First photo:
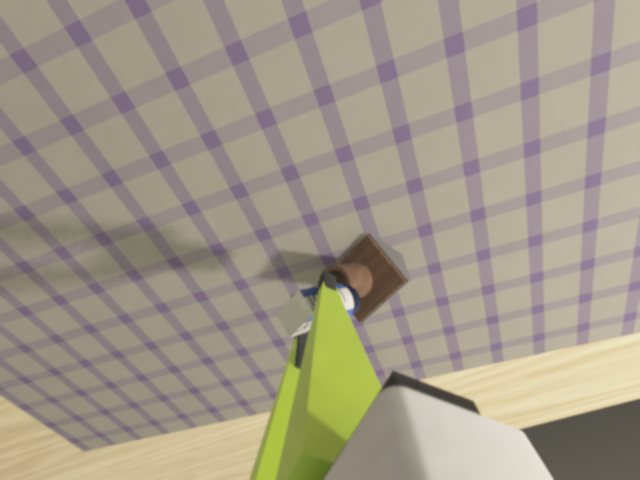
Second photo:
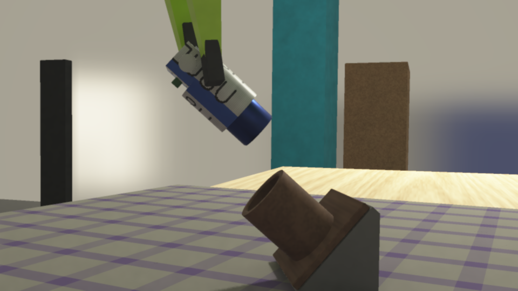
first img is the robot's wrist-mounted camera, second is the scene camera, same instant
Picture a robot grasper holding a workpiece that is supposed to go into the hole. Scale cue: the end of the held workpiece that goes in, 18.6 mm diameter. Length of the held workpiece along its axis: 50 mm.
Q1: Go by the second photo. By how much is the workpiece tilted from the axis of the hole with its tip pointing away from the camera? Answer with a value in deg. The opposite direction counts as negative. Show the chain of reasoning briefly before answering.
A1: If it were straight, the workpiece would be seen about 84° from end-on
It's seen about 84° from end-on
Its back end leans 84 - 84 = 0°
Final answer: 0
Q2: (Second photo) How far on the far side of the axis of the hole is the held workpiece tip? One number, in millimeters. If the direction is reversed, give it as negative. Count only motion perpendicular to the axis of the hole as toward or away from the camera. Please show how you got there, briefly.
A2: The second photo: tip at (258, 131), hole at (262, 192)
The first photo: tip at (347, 299), hole at (334, 284)
Let g be the gap along the axis, d the offset away from the second photo's camera, and s the offset downward in the second photo
s ≈ -19.2 mm
In the second photo it looks 19.8 mm out along the axis: 0.98 g + 0.19 d + 0.01 s = 19.8
In the first photo it looks -6.6 mm out along the axis: 0.58 g - 0.72 d + 0.37 s = -6.6
Solving: g = 17.8 mm, d = 13.6 mm
Final answer: 13.6
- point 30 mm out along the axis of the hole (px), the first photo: (306, 289)
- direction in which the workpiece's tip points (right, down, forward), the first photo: [0.60, -0.01, 0.80]
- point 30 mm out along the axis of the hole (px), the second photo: (211, 146)
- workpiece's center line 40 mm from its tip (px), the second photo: (193, 71)
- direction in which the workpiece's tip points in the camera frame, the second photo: [0.73, 0.67, 0.12]
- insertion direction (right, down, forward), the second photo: [0.73, 0.67, 0.12]
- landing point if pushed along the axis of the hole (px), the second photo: (287, 157)
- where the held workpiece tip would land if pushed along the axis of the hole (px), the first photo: (362, 296)
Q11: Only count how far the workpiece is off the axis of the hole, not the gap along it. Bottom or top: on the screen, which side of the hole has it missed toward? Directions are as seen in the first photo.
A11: bottom
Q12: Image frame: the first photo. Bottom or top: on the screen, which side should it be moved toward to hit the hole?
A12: top
